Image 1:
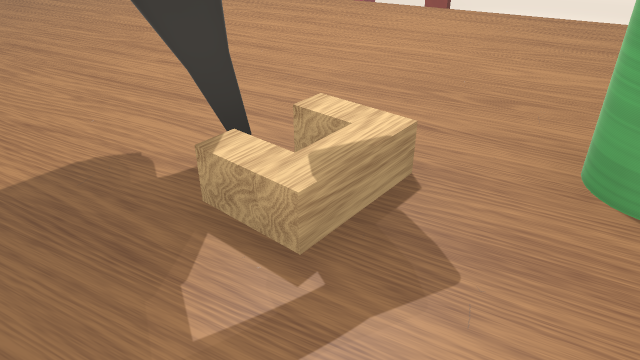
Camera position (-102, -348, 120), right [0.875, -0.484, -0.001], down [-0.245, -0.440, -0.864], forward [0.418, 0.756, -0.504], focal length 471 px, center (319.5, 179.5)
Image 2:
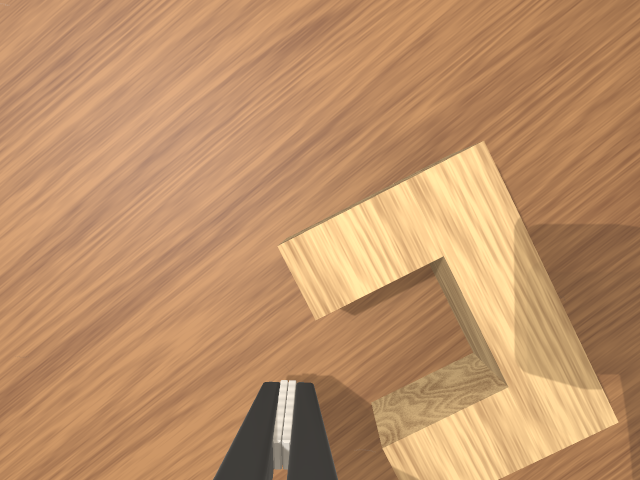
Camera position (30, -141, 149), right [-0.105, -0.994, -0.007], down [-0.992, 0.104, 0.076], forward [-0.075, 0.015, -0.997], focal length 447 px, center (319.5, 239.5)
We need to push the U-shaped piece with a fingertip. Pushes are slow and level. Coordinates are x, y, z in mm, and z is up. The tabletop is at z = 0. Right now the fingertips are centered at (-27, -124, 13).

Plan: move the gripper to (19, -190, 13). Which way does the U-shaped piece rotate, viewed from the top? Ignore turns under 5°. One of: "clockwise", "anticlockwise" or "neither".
clockwise
